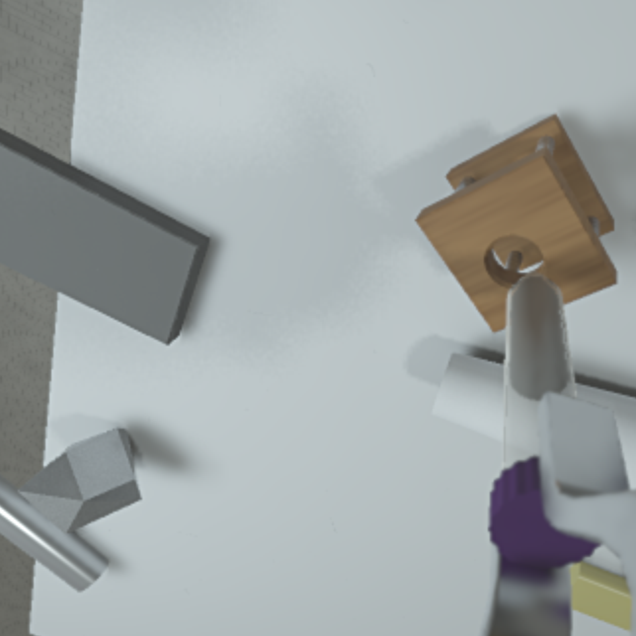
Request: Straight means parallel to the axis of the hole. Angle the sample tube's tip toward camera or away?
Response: toward

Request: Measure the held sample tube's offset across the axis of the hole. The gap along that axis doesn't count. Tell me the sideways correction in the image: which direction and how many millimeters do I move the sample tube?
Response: Left, 5.4 mm

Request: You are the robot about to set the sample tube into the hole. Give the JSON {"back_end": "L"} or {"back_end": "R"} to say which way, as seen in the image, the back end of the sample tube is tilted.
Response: {"back_end": "R"}

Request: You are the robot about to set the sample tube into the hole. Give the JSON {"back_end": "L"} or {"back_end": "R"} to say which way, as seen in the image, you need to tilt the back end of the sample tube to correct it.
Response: {"back_end": "L"}

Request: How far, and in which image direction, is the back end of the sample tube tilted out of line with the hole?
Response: 7.4° to the right

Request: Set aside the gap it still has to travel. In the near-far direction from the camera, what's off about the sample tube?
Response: It's too far from the camera.
